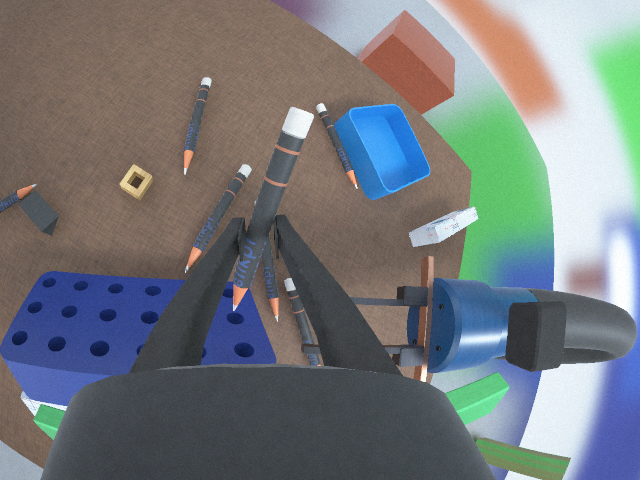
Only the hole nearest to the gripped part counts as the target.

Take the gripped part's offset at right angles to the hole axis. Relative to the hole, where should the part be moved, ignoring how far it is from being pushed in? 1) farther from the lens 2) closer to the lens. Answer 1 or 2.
1
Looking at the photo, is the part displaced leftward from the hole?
Yes
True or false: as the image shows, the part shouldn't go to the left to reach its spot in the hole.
True
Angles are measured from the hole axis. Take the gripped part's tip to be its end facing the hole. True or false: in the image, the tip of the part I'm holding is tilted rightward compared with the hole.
False
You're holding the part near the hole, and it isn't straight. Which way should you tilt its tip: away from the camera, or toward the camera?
toward
